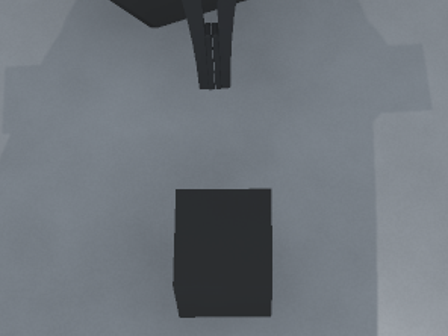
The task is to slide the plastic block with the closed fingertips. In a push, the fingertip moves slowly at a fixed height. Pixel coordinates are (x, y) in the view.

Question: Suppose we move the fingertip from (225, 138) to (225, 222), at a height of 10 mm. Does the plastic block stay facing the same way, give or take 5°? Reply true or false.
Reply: true

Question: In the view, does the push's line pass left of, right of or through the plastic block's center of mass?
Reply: Through it

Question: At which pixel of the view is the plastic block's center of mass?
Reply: (224, 254)

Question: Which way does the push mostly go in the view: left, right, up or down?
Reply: down
